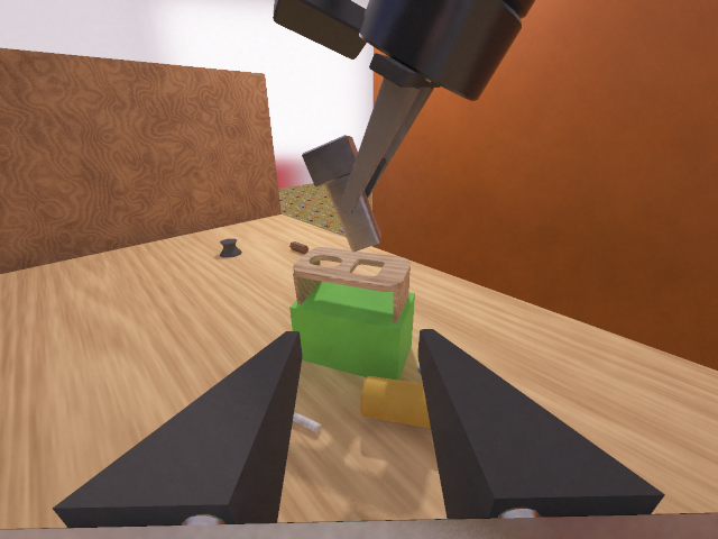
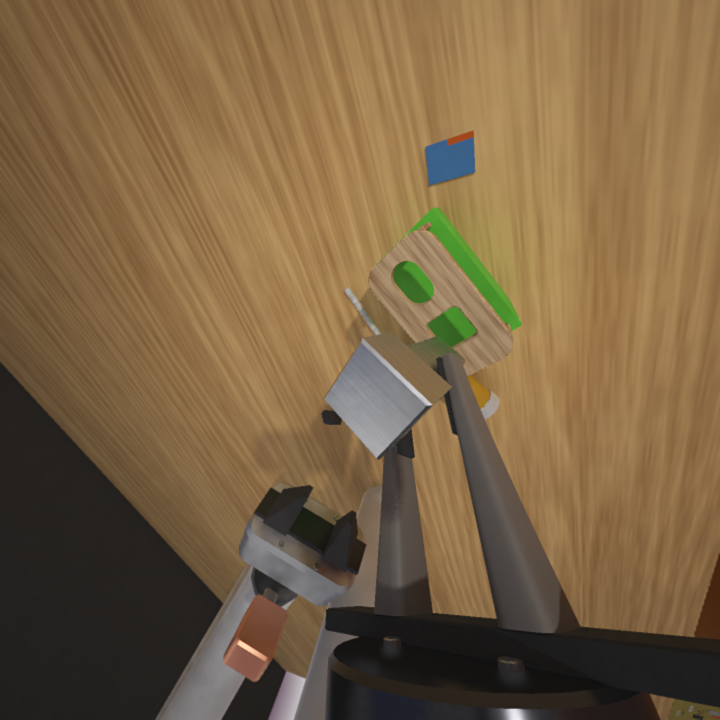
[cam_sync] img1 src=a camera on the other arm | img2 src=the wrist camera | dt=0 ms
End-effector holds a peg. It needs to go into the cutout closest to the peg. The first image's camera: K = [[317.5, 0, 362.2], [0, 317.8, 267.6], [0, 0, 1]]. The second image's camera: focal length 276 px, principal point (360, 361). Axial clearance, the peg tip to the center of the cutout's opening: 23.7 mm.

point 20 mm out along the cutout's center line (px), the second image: (447, 346)
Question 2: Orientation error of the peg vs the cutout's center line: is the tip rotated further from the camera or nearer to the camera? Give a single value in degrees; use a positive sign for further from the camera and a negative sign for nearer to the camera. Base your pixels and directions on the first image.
-10
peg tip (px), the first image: (367, 243)
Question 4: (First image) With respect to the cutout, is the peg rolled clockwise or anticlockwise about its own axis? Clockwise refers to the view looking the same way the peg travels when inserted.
anticlockwise
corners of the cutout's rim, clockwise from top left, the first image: (358, 258), (384, 262), (376, 276), (347, 271)
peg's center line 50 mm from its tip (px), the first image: (340, 176)
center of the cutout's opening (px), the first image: (366, 266)
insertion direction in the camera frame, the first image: [0.03, 0.87, 0.48]
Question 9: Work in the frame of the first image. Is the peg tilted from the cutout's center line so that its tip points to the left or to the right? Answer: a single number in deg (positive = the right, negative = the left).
19
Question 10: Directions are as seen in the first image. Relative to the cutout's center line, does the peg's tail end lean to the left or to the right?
left
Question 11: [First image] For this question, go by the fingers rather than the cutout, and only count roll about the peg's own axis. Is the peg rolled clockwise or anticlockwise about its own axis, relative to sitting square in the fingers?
anticlockwise
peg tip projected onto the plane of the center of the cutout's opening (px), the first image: (368, 272)
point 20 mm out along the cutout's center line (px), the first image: (366, 243)
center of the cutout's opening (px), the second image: (450, 330)
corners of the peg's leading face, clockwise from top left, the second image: (436, 334), (466, 360), (441, 387), (413, 362)
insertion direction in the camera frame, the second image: [0.36, -0.51, 0.79]
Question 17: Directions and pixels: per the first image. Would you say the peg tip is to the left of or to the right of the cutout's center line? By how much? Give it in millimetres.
right, 1 mm
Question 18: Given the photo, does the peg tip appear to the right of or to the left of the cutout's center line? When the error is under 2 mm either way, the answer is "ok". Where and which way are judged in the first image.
ok
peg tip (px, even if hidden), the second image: (438, 361)
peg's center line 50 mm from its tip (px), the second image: (397, 385)
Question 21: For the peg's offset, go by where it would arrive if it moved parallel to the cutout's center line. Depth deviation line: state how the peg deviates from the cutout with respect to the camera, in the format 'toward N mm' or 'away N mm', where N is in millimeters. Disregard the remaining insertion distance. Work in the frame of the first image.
toward 9 mm
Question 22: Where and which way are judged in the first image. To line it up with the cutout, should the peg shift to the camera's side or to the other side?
the other side
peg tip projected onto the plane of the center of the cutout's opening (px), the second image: (443, 342)
